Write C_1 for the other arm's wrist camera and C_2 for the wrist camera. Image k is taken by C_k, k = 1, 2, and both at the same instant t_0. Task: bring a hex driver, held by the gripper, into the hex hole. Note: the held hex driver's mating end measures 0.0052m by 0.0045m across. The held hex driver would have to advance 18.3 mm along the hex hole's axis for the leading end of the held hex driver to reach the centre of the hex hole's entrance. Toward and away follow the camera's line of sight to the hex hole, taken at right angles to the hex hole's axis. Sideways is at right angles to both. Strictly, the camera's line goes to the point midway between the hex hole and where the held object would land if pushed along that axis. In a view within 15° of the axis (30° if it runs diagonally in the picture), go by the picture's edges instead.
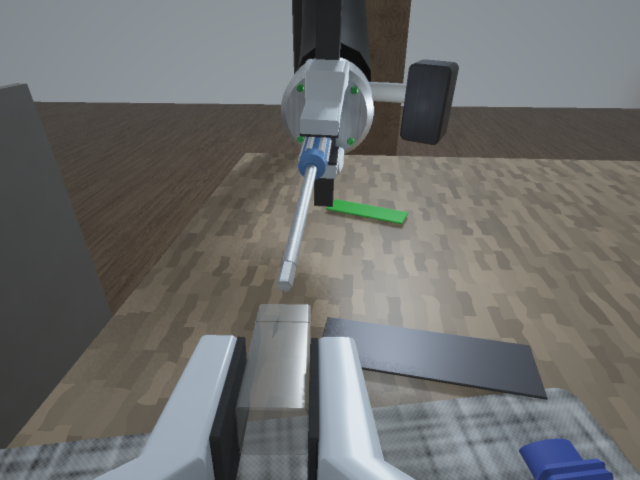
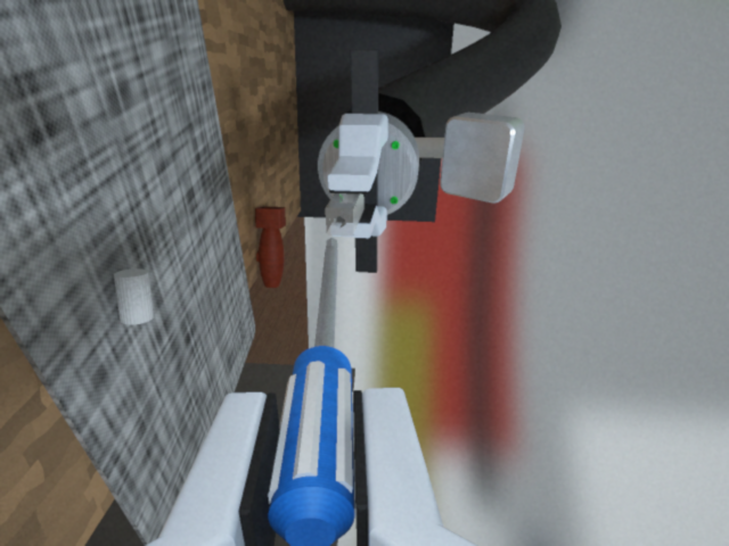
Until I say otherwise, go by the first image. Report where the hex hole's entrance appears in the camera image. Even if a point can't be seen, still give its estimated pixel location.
(285, 324)
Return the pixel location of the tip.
(283, 286)
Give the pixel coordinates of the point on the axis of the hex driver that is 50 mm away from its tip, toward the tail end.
(302, 205)
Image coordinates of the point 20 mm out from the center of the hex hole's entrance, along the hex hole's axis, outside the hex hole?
(290, 284)
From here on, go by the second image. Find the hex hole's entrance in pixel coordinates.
(339, 222)
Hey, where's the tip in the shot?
(332, 242)
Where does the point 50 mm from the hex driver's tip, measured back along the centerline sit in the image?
(328, 297)
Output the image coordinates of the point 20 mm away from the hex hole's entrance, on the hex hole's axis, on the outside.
(330, 240)
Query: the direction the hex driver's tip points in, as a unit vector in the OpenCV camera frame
[-0.04, -0.41, 0.91]
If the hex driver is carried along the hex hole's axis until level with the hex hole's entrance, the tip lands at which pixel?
(340, 225)
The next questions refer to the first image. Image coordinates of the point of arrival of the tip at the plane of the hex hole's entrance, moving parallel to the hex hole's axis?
(278, 323)
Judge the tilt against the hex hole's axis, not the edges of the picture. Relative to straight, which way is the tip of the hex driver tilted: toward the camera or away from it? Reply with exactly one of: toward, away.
away
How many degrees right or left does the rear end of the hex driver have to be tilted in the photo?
4° left.
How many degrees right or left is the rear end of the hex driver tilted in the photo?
4° right.
